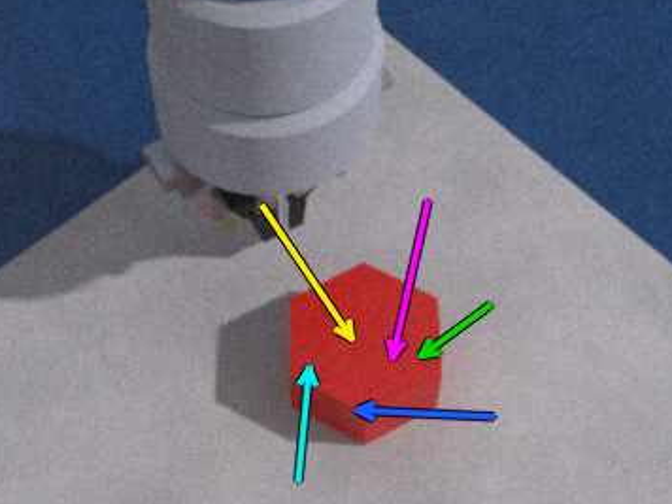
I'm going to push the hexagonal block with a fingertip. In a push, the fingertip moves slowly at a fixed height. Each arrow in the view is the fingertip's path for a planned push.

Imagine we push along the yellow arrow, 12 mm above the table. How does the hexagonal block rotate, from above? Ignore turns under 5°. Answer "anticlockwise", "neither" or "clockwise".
neither
